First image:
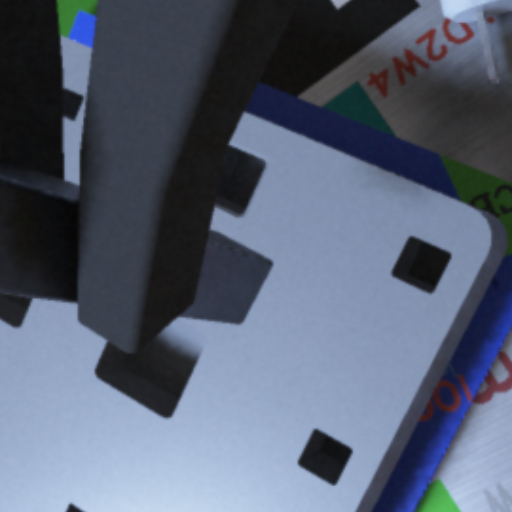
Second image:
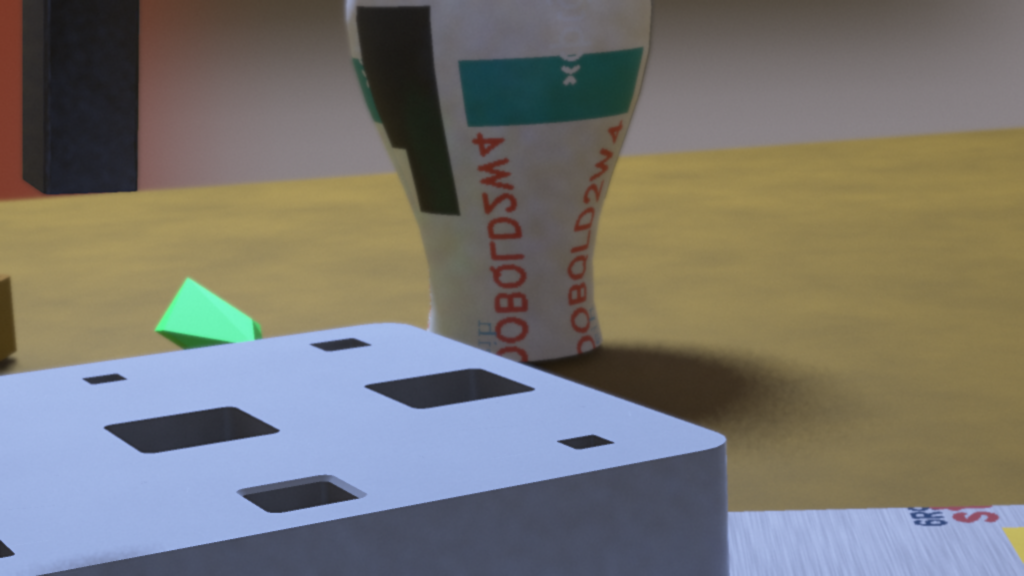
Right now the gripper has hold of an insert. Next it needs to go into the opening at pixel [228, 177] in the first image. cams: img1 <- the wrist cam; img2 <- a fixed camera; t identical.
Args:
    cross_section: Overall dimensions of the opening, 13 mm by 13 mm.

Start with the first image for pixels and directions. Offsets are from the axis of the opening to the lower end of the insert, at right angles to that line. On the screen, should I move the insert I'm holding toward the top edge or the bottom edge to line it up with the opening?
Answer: top

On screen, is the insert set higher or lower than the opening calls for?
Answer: lower

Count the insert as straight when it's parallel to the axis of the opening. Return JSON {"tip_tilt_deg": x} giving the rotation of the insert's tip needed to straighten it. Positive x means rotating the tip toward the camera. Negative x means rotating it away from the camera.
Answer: {"tip_tilt_deg": -2}

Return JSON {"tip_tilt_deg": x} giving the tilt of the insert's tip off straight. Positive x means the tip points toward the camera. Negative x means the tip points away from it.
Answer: {"tip_tilt_deg": 2}

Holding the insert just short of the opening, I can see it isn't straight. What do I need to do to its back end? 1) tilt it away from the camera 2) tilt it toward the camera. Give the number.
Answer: 2

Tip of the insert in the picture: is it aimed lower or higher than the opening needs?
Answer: lower

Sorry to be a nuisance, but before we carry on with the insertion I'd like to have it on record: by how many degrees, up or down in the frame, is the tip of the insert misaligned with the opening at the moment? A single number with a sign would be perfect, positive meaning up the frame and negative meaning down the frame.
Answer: -6°

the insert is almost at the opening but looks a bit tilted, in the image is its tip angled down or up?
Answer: its tip is angled down.

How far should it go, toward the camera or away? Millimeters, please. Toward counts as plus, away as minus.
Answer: -18.2 mm
